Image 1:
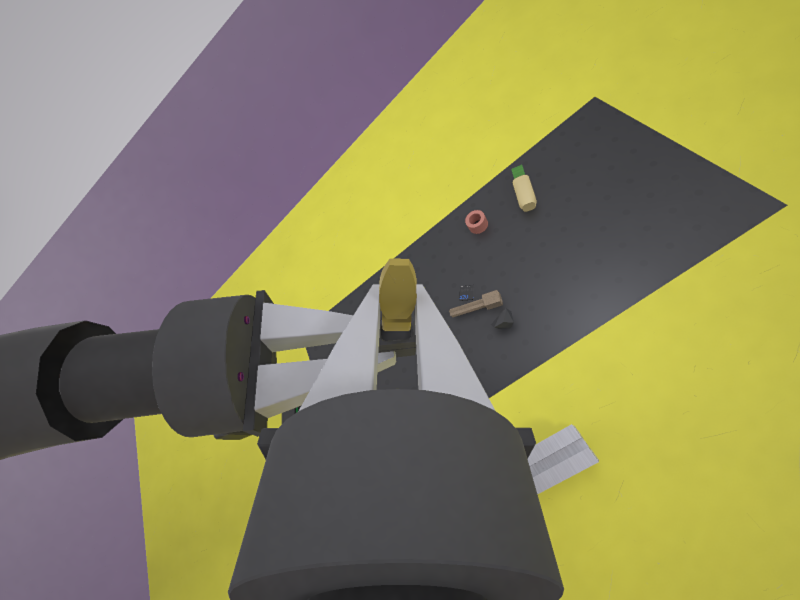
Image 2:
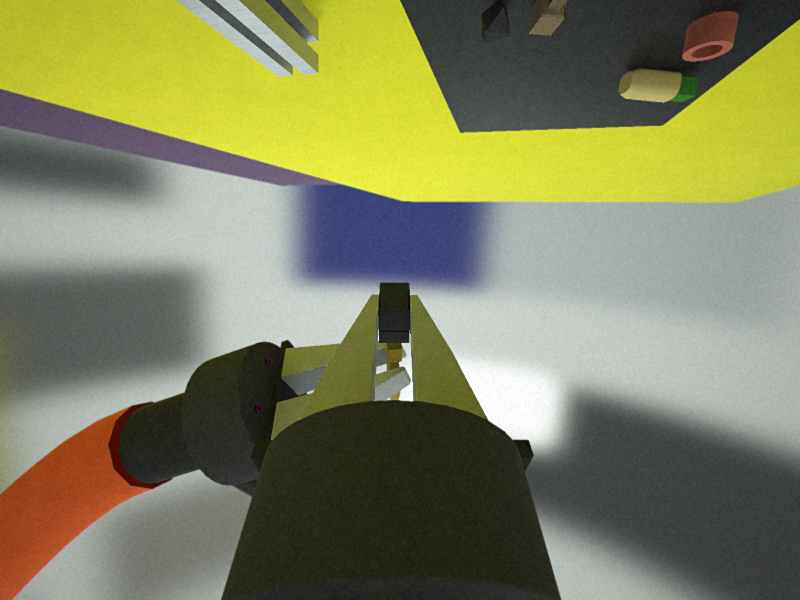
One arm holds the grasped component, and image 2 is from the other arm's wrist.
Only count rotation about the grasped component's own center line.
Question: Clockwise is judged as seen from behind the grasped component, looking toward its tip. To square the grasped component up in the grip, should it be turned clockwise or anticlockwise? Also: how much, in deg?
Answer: 0°
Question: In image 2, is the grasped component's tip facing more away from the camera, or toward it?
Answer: toward
